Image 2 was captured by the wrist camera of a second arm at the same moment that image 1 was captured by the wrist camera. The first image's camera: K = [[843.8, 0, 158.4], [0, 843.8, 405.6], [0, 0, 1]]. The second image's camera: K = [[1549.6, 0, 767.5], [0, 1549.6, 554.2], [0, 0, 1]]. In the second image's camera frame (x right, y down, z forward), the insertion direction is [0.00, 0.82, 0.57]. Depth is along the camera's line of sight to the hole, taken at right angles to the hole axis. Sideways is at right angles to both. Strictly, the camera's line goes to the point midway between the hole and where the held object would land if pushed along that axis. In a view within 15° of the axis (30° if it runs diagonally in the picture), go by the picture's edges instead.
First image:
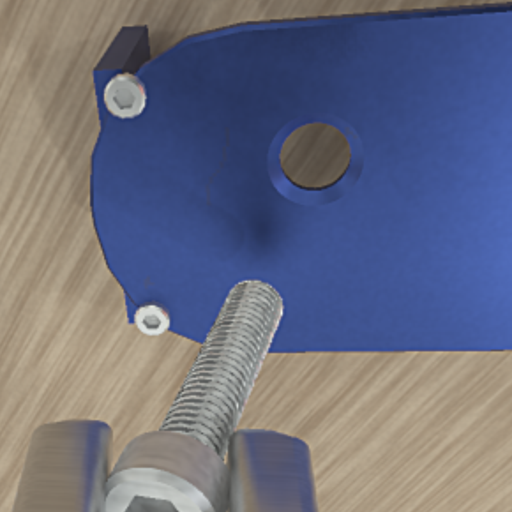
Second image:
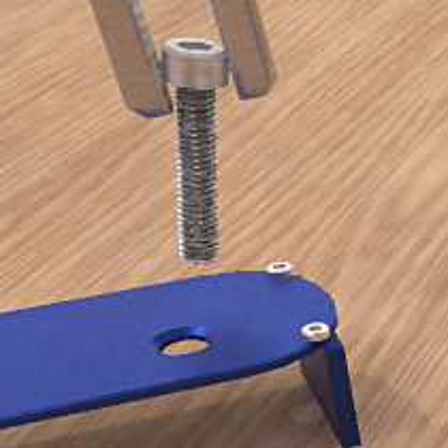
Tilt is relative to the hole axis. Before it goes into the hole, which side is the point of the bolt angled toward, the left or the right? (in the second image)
It's angled toward the left.

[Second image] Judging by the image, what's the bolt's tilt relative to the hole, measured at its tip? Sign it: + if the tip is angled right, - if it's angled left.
-10.5°

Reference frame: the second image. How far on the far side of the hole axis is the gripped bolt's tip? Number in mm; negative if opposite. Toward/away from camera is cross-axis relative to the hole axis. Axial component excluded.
12.3

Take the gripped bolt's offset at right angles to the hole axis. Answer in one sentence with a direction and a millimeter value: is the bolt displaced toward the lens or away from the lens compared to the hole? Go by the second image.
It is displaced 12.3 mm away from the lens.

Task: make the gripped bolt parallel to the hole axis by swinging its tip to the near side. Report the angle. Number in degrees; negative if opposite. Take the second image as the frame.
-0.3

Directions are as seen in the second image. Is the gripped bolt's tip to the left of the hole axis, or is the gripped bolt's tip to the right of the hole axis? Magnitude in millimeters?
Right, 5.1 mm

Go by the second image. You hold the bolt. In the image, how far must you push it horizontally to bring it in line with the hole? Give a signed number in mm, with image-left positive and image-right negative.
+5.1 mm
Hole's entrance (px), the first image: [315, 161]
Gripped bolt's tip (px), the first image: [255, 303]
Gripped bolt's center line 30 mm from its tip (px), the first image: [165, 499]
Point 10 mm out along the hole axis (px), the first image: [316, 202]
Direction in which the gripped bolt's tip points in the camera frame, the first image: [0.31, -0.59, 0.75]
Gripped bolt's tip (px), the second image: [199, 257]
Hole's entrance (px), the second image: [183, 340]
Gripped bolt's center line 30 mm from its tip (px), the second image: [195, 62]
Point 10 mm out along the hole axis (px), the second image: [168, 279]
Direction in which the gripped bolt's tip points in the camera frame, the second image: [-0.16, 0.85, 0.50]
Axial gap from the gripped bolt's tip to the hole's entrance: 7.7 mm
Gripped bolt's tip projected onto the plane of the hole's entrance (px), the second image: [209, 302]
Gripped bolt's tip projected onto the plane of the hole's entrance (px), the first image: [258, 268]
